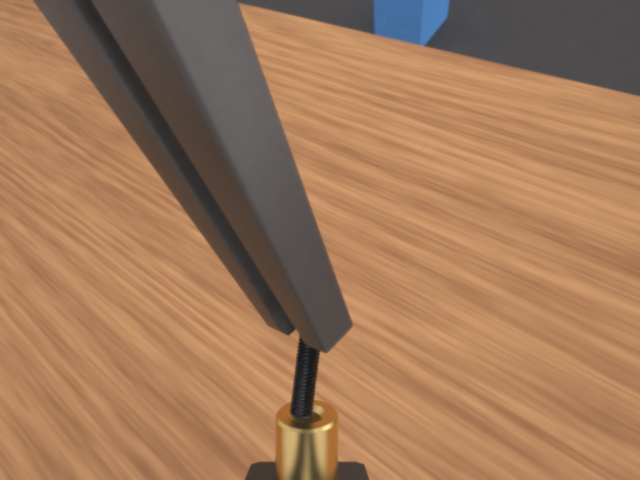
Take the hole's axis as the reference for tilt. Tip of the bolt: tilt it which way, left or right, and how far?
7° to the right
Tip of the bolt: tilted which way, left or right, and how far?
7° to the left
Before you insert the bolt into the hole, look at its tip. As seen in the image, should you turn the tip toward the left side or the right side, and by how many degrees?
The right side, 7 degrees
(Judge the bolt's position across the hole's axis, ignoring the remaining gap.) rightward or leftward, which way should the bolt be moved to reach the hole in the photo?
rightward
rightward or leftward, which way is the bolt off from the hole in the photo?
leftward
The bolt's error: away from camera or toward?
Toward the camera.
